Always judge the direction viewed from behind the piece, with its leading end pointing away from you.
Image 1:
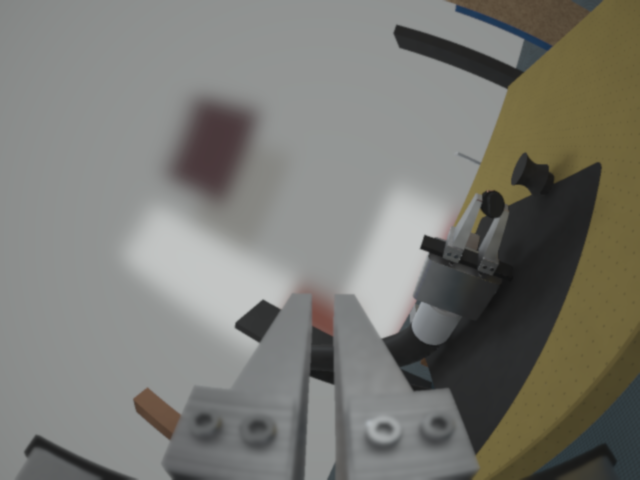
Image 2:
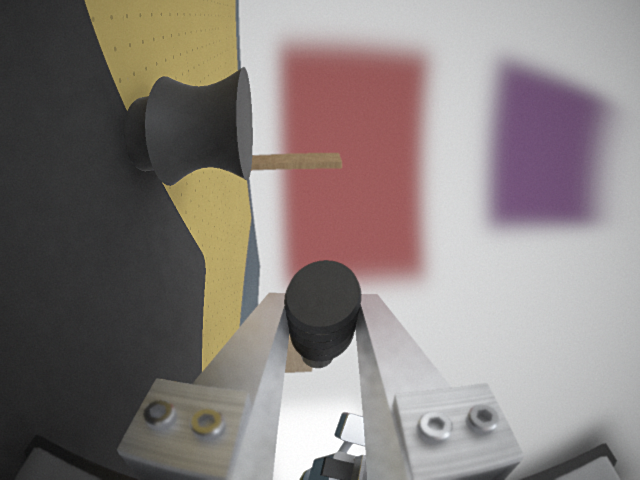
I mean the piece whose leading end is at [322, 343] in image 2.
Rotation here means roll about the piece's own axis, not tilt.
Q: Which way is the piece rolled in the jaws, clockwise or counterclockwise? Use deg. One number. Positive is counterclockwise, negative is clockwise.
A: -20
